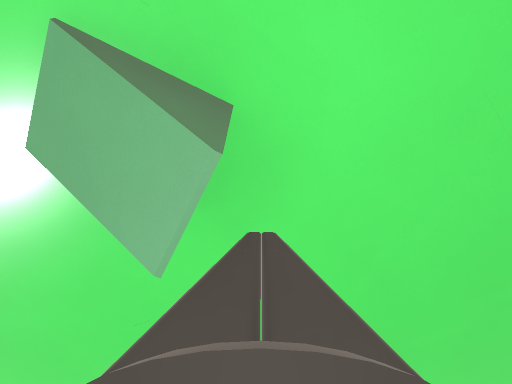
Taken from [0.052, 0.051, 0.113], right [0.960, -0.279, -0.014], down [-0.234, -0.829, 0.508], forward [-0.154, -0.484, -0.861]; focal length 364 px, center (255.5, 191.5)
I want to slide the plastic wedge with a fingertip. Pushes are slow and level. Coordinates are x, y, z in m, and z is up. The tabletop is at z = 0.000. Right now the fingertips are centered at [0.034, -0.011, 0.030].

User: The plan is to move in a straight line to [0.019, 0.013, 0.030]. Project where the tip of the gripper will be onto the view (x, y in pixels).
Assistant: [179, 179]

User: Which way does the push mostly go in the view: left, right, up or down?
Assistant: left

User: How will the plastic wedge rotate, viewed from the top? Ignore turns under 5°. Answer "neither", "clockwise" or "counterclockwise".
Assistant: counterclockwise
